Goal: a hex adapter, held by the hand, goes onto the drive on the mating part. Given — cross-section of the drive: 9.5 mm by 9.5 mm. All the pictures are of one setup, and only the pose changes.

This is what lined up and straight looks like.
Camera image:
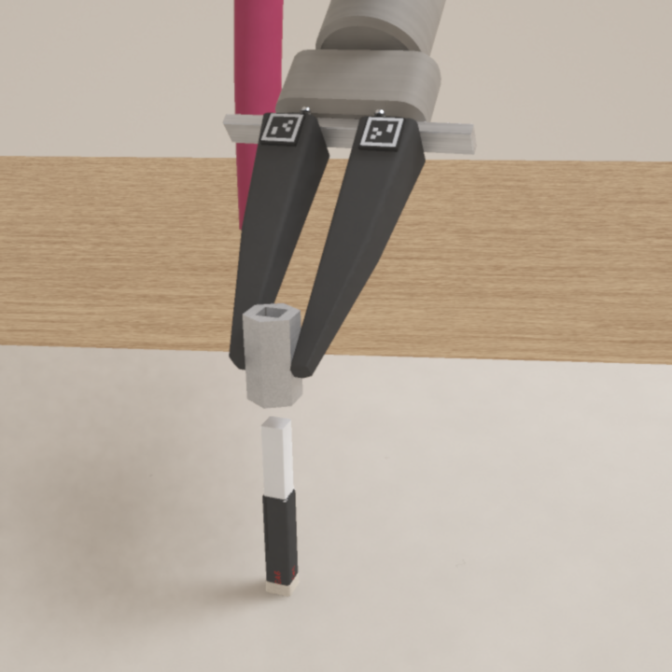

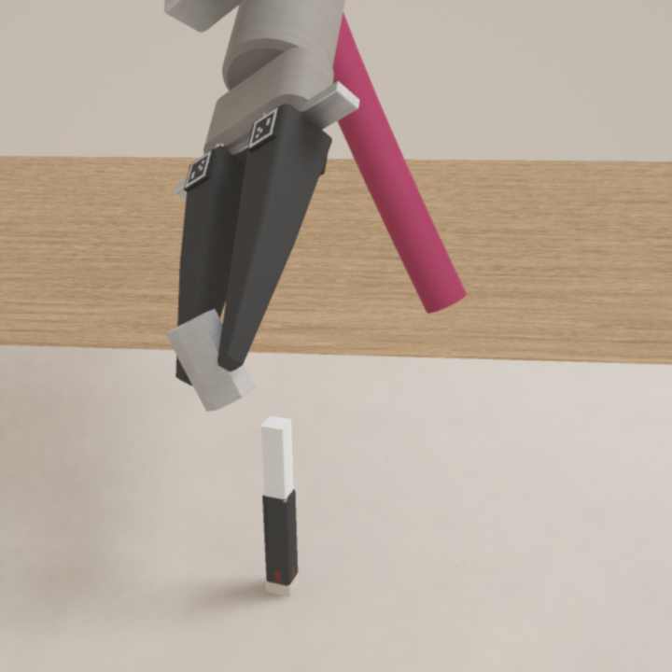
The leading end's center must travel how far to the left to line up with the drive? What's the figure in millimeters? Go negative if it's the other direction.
-17.5
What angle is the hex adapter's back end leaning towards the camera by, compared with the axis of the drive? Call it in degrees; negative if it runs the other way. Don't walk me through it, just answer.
-16.2

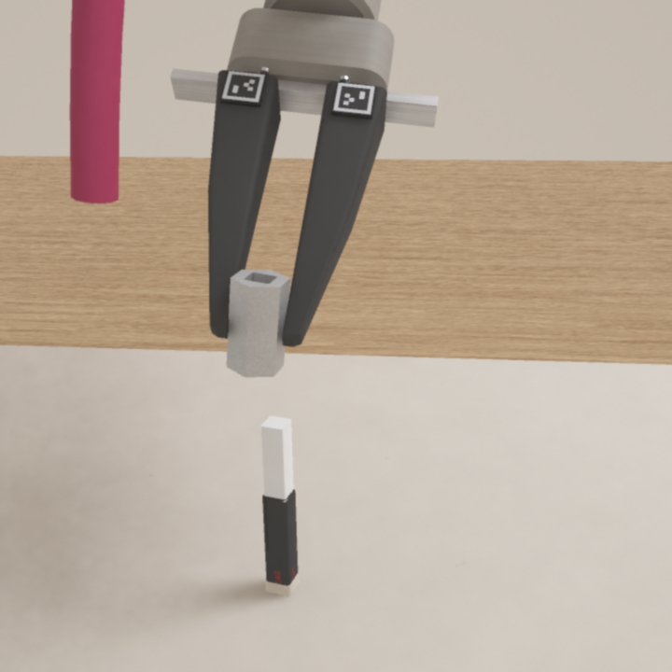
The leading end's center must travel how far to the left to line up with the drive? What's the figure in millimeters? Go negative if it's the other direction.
-7.2
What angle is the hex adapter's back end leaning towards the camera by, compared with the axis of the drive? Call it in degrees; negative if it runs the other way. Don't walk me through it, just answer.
+1.2

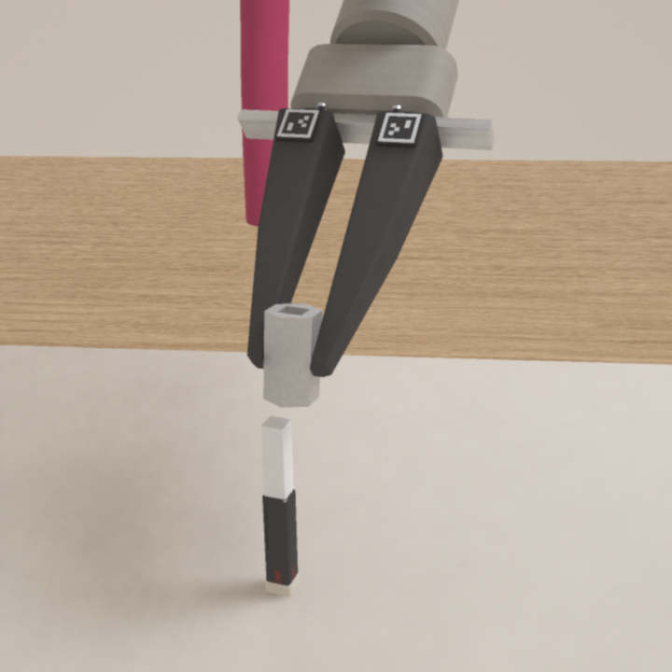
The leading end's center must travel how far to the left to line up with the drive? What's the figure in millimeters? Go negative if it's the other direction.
+6.4
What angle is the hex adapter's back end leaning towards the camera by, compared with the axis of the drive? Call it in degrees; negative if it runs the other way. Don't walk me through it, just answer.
-4.0

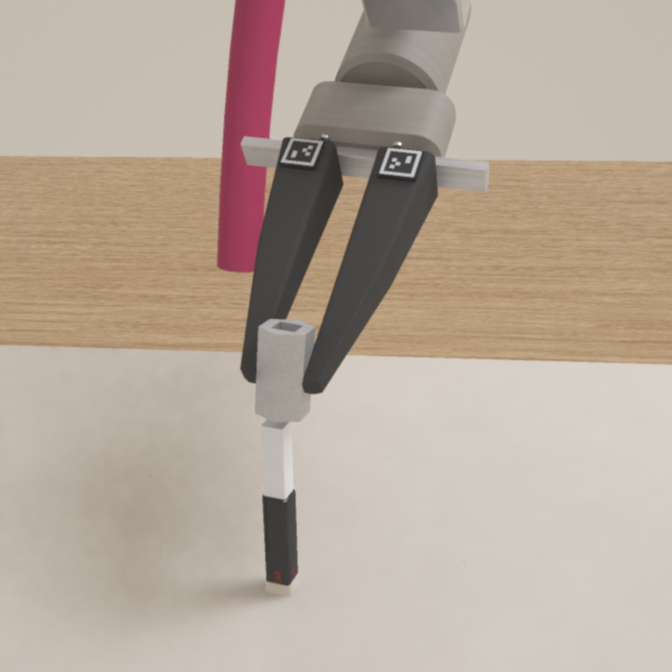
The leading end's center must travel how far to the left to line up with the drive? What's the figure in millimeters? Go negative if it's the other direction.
+2.6
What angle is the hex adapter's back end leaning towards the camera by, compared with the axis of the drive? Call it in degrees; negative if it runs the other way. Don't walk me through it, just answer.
-3.4

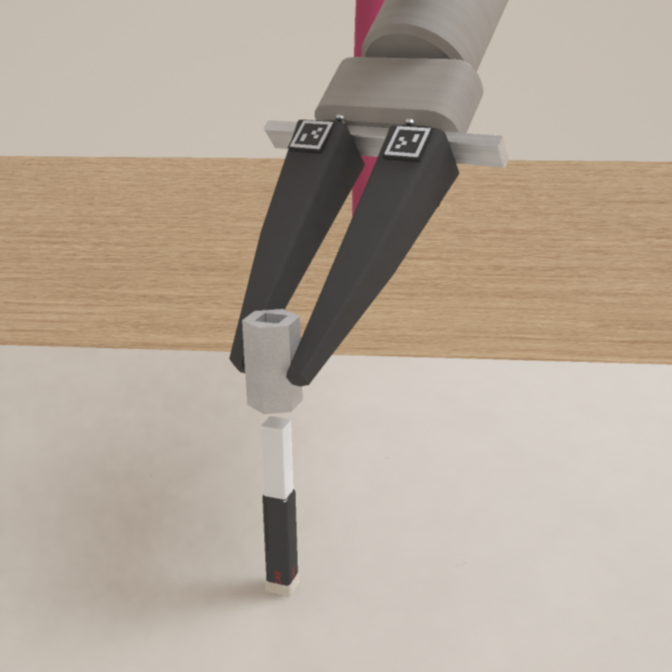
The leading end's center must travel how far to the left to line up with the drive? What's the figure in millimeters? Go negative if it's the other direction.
-0.1
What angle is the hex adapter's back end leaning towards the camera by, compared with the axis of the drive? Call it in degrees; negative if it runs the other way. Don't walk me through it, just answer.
-0.6

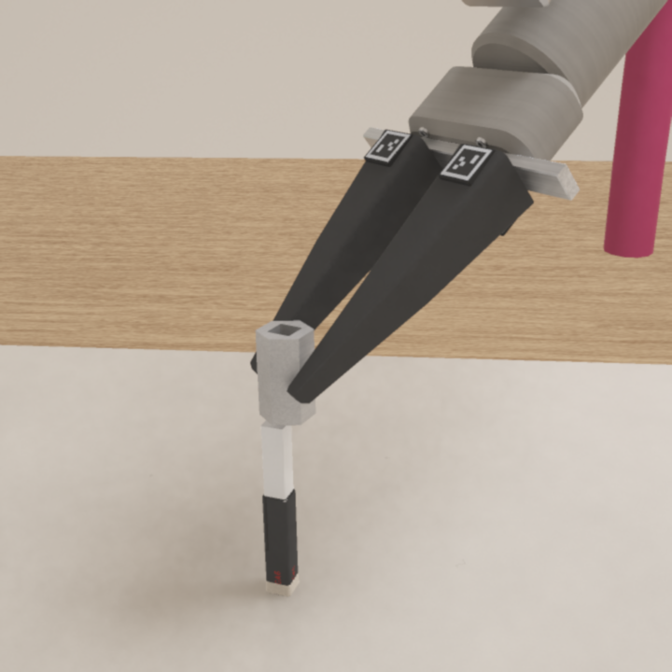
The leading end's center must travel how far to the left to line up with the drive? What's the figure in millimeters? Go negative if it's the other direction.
+4.7
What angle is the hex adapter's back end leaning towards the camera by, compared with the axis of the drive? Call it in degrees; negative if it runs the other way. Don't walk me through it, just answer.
0.0

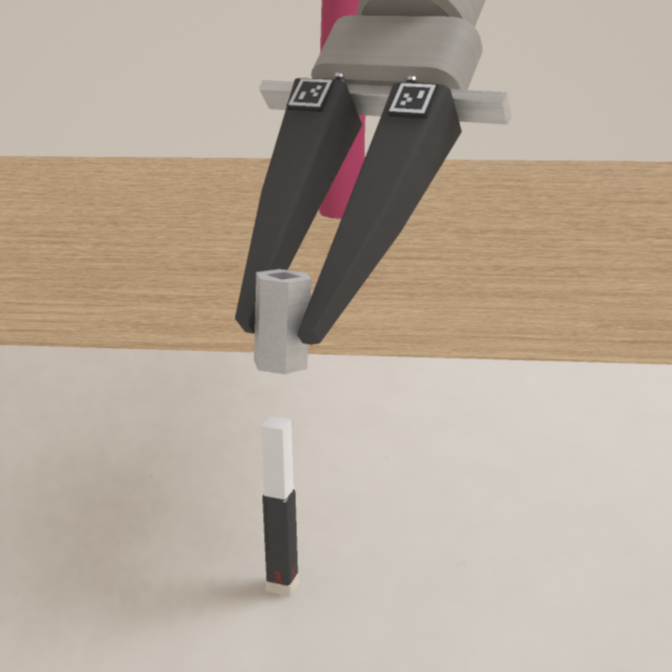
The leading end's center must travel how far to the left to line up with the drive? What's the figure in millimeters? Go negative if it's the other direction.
+2.5
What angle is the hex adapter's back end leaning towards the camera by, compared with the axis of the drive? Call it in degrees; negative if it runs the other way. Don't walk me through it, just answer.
-4.6
